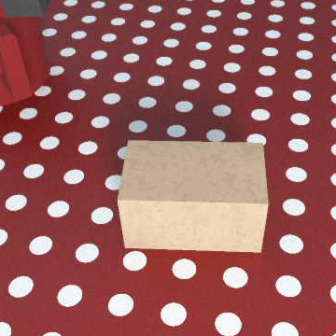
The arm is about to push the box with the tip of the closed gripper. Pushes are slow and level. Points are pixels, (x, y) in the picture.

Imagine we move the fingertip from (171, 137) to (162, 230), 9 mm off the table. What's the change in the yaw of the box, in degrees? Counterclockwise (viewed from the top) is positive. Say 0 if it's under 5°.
65

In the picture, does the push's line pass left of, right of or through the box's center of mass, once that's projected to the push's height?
Left of it

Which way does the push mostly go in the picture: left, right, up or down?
down
